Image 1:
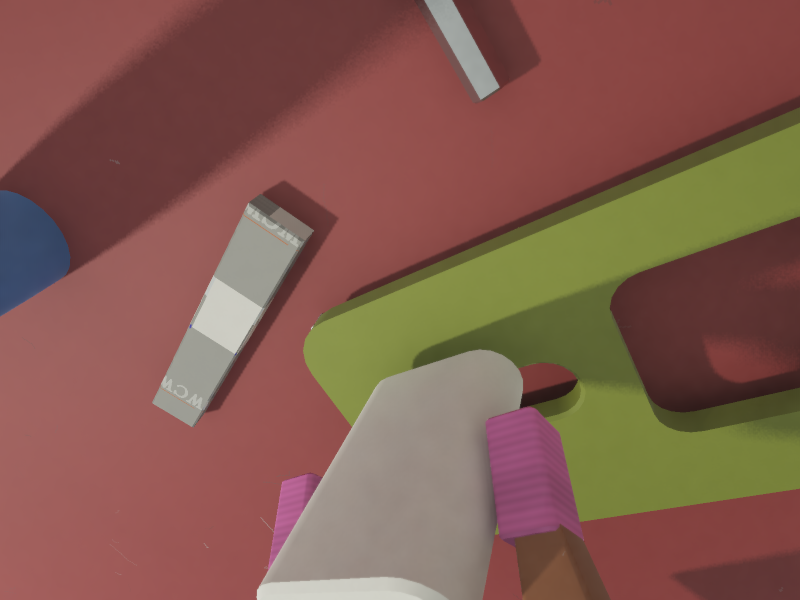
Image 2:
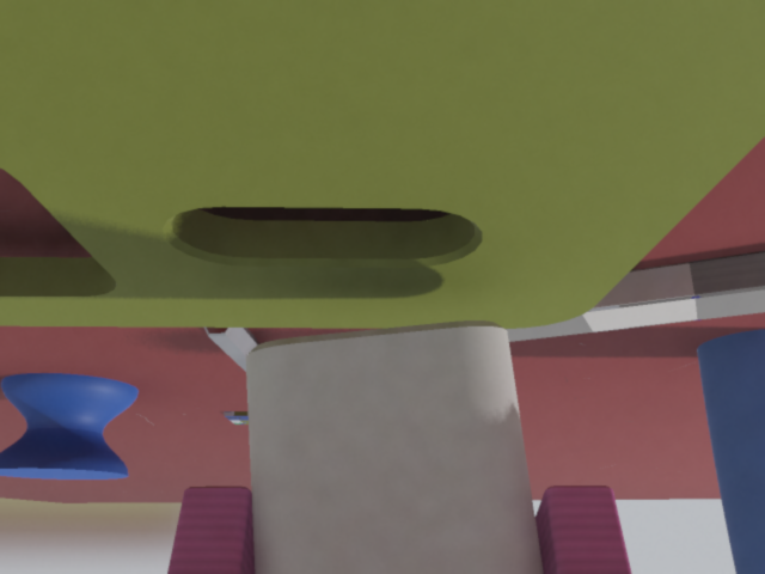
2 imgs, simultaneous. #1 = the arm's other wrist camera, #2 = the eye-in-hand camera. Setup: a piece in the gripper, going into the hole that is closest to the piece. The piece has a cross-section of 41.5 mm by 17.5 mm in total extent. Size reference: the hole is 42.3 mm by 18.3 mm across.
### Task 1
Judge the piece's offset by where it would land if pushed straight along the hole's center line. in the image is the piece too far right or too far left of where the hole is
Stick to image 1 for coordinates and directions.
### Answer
too far left
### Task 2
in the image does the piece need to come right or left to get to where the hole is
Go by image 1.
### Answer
right
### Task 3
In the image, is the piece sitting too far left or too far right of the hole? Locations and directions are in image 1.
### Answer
Left
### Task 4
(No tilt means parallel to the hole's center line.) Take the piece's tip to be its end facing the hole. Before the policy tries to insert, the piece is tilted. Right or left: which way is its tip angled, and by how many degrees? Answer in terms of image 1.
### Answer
Right, 6.9 degrees
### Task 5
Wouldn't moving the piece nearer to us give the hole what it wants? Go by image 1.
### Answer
No
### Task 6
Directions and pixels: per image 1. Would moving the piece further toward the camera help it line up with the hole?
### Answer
No
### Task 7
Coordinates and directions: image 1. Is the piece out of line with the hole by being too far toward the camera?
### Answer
Yes
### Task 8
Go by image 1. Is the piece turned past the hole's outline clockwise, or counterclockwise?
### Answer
counterclockwise
